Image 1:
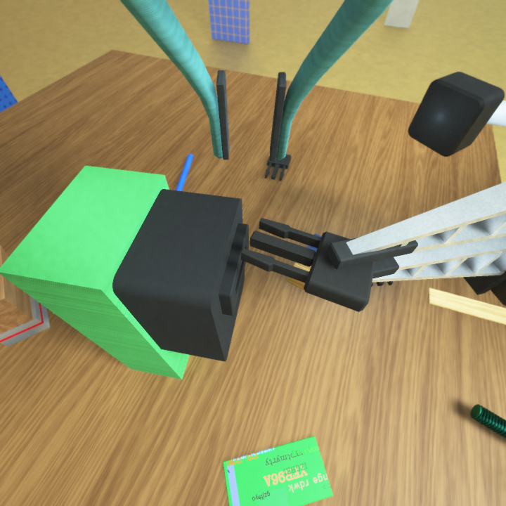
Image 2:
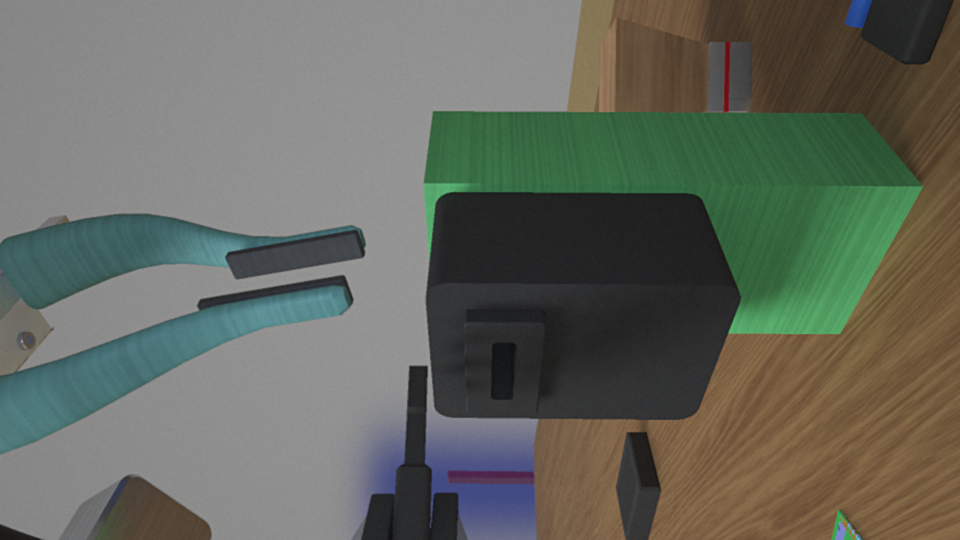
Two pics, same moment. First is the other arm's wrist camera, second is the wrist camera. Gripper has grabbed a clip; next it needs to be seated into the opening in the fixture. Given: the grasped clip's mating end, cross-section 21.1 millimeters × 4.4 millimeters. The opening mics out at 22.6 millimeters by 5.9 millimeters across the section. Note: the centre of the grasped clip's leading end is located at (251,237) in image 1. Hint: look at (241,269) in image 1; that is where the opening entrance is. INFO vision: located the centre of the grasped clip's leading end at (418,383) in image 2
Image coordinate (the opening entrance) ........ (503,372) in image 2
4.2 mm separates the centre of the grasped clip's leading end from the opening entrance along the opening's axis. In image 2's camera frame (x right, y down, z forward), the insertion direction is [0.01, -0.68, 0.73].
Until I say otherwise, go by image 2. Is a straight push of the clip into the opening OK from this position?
No. Tilt the clip's rear end 2.2 deg left and 12.4 deg to the near side, pivoting on its tip. Roll it 4.5 deg counterclockwise, as seen from its rear end. Move the clip 20.6 mm right. Then push it straight in.
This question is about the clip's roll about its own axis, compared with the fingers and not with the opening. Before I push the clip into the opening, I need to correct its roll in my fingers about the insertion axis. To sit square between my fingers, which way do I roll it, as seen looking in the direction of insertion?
Counterclockwise
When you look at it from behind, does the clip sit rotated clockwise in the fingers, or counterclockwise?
clockwise
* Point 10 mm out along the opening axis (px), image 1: (264,272)
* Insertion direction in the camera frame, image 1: [-0.98, -0.14, 0.11]
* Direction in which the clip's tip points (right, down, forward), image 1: [-0.92, -0.33, 0.21]
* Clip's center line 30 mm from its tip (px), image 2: (413,511)
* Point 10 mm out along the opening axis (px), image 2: (504,406)
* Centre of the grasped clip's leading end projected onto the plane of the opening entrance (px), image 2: (419,369)
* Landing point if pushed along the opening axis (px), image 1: (240,236)
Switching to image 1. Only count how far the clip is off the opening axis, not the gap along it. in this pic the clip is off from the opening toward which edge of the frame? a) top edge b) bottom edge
a
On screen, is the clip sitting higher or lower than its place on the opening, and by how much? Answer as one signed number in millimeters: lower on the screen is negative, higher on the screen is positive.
+12.7 mm
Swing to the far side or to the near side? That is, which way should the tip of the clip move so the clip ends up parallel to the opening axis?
Near side
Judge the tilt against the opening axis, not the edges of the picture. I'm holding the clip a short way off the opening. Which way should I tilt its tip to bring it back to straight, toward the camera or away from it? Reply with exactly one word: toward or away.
toward
